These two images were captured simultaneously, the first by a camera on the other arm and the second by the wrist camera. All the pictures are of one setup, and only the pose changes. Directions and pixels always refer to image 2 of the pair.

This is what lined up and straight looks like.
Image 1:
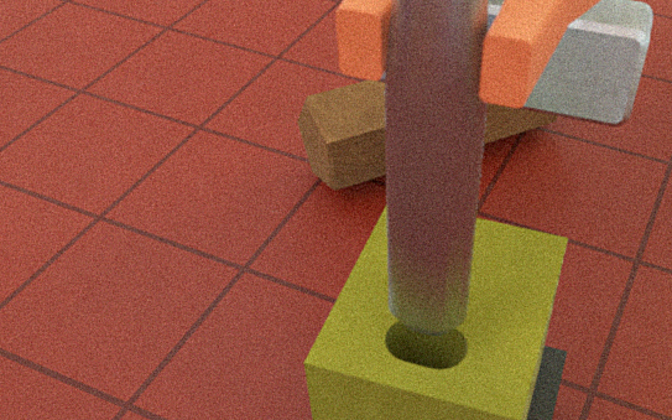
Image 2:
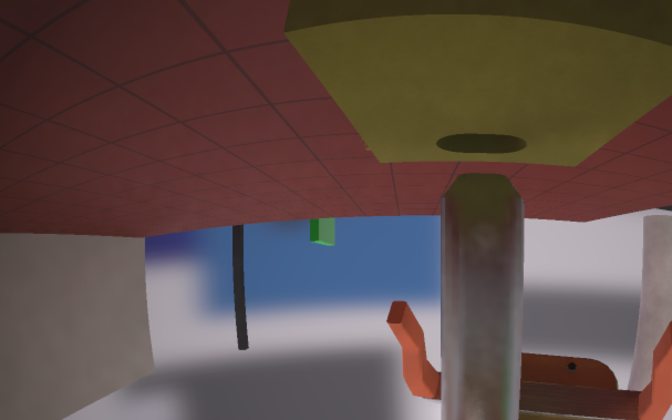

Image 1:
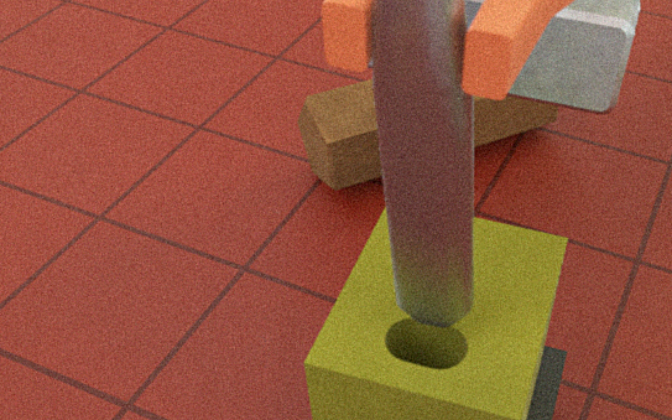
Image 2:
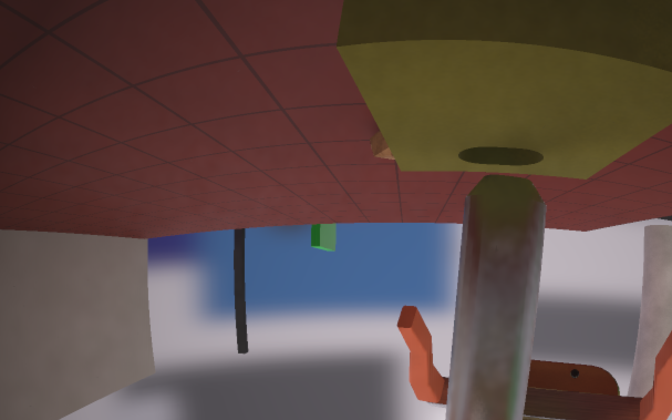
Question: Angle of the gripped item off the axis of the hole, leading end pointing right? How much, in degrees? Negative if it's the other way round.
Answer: 4
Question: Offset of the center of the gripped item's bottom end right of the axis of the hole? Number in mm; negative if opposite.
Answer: 1
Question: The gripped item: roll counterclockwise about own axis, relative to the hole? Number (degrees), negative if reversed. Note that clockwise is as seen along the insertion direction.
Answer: 0

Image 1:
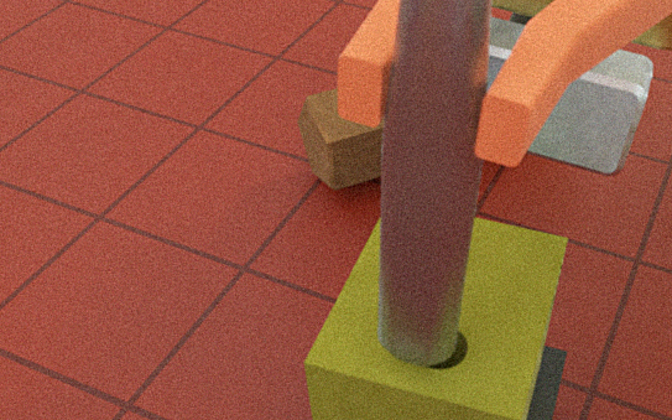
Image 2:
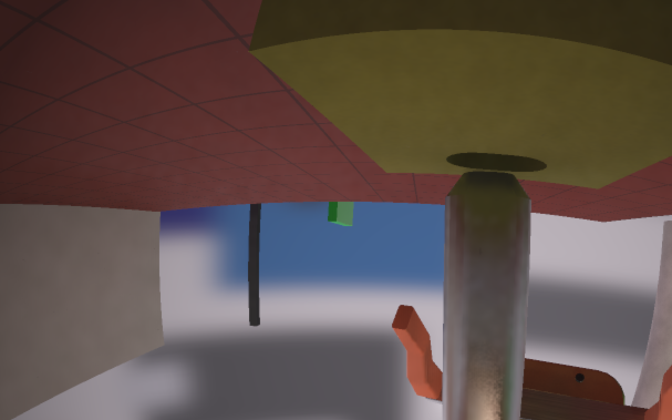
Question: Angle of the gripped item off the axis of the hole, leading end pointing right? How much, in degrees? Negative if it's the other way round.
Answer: -2
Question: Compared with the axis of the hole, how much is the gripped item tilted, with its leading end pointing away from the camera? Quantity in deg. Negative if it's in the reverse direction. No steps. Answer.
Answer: -1
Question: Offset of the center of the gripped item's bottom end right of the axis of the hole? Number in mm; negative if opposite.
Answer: -1
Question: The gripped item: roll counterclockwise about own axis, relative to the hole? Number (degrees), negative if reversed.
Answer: -2

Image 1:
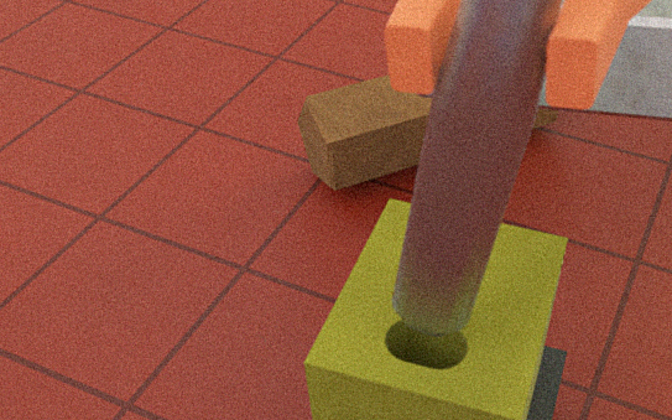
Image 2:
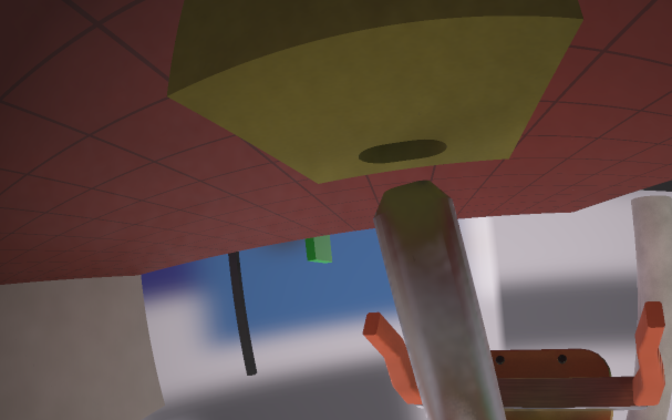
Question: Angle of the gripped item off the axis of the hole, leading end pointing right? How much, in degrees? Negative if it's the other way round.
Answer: -8
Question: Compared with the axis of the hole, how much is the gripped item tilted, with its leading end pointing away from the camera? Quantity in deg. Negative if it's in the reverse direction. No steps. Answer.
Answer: 2
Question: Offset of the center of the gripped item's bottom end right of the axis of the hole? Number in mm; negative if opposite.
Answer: 0
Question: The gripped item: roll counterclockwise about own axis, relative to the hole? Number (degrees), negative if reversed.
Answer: 0
